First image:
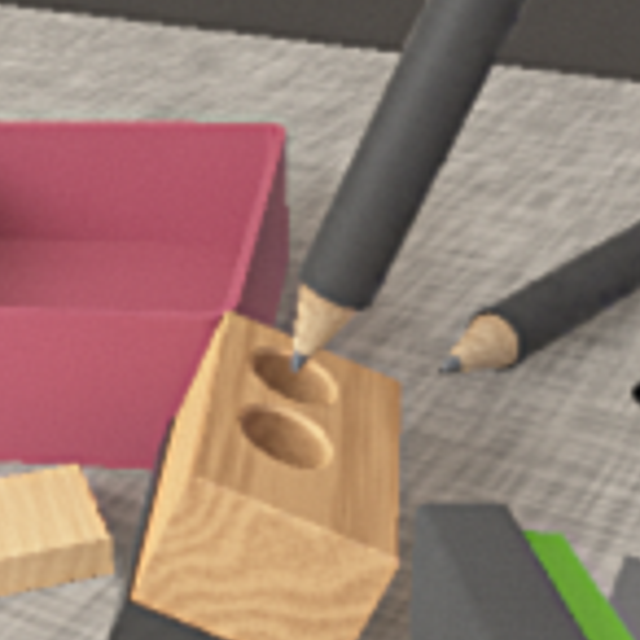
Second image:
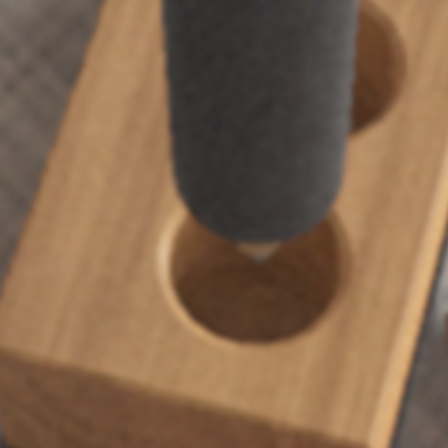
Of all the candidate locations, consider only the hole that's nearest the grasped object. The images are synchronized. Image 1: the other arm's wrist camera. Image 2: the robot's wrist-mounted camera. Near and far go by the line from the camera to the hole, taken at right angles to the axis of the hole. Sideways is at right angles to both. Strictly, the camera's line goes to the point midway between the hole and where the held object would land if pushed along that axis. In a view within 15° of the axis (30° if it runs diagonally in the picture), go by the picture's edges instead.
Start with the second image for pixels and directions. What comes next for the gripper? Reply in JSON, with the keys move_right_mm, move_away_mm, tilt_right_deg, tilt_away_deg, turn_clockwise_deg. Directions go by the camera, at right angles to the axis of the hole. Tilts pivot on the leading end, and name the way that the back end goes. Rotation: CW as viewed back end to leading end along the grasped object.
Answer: {"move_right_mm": -0.3, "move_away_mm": 0.0, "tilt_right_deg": 0, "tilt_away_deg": 0, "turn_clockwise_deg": 0}

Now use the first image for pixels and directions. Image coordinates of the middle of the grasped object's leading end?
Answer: (294, 369)

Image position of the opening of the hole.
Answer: (293, 375)

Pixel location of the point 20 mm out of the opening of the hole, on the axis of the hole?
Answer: (337, 287)

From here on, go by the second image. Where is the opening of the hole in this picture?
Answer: (255, 259)

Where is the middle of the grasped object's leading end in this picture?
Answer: (257, 253)

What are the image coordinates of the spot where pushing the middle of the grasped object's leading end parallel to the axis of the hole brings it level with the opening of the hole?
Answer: (257, 259)

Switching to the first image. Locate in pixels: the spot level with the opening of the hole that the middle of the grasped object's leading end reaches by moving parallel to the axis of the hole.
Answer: (292, 375)
